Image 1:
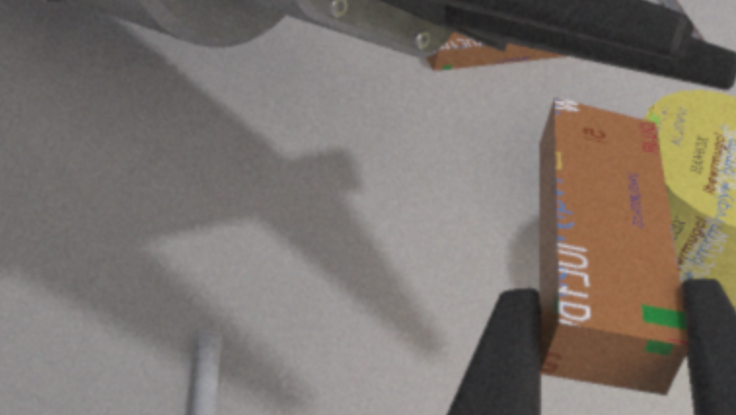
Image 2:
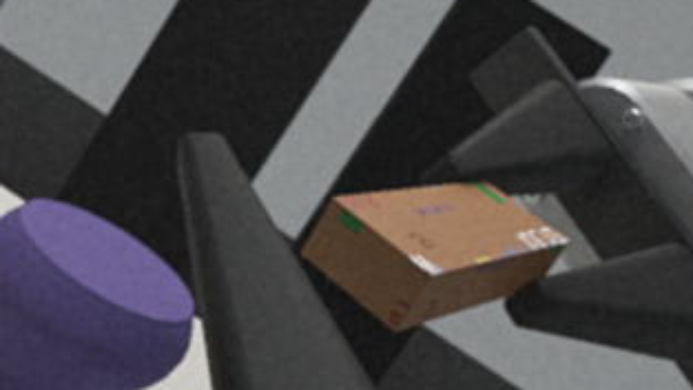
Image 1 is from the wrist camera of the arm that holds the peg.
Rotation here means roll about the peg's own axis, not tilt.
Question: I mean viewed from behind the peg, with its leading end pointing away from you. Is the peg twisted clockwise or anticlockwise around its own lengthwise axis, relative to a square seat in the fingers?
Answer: Clockwise
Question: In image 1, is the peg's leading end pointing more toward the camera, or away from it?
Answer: Away
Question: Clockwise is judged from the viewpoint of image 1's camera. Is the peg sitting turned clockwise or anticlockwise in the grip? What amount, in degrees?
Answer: Clockwise, 20°
